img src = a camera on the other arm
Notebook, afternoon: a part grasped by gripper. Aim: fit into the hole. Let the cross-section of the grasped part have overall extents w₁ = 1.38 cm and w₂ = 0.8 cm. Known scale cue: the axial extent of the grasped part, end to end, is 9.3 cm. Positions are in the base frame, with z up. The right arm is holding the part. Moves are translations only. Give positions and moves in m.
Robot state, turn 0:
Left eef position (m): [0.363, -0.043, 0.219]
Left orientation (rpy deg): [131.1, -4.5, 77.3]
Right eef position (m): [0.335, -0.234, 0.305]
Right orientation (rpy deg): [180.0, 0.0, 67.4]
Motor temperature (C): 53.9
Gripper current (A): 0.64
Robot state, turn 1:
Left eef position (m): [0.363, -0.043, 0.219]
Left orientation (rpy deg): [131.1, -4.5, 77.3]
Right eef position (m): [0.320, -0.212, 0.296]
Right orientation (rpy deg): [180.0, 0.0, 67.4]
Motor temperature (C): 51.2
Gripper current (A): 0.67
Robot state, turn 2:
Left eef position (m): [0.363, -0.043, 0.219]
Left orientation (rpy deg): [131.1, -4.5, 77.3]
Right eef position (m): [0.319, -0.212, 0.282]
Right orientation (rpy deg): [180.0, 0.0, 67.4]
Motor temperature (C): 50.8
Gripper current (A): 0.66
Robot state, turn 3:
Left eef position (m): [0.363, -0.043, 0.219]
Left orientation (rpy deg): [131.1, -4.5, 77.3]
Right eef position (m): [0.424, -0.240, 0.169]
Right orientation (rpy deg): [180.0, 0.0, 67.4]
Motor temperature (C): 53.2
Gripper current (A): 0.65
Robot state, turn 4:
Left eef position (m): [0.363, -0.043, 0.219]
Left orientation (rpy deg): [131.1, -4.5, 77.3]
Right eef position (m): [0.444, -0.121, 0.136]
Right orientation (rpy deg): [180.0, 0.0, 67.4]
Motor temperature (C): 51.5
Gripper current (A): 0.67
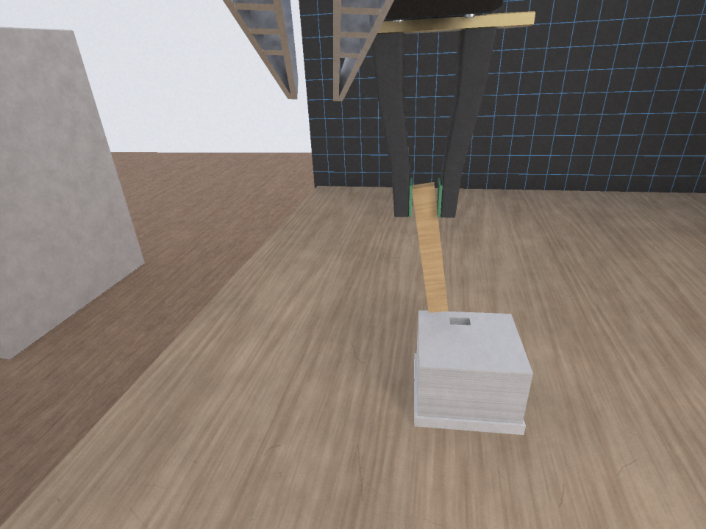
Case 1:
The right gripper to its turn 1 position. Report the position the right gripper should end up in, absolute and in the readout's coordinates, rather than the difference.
[0.320, -0.212, 0.296]

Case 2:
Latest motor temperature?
51.5 C

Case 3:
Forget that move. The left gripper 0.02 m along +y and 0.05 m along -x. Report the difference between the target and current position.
[-0.050, 0.020, 0.000]
